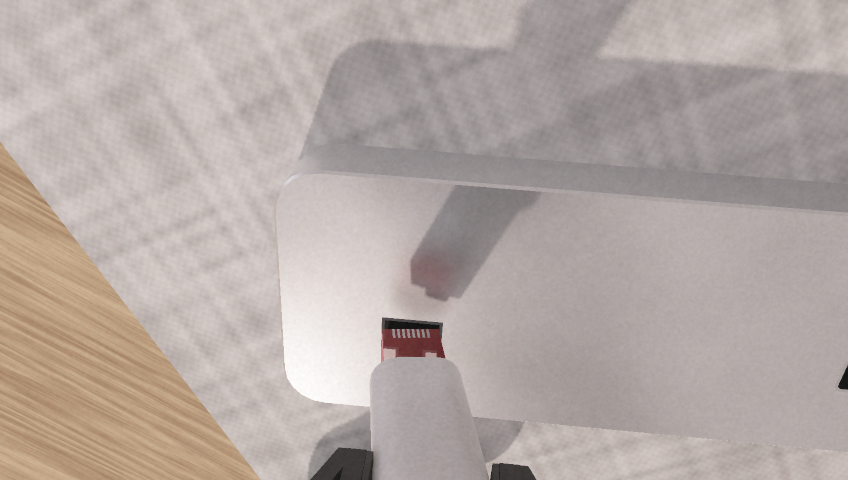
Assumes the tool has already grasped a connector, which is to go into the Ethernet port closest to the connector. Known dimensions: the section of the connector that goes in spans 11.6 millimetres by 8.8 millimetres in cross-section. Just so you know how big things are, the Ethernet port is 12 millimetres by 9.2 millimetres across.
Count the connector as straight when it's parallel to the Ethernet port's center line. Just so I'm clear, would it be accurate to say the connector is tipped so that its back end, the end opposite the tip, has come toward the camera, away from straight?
Yes

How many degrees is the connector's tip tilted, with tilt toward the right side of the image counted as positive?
-9°

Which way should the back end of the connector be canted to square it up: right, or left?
It should be canted left.

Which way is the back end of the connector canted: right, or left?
It's canted right.

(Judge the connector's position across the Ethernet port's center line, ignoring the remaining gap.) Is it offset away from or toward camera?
Toward

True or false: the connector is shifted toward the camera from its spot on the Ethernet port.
True

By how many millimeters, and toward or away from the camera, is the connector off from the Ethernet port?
3.8 mm toward the camera.
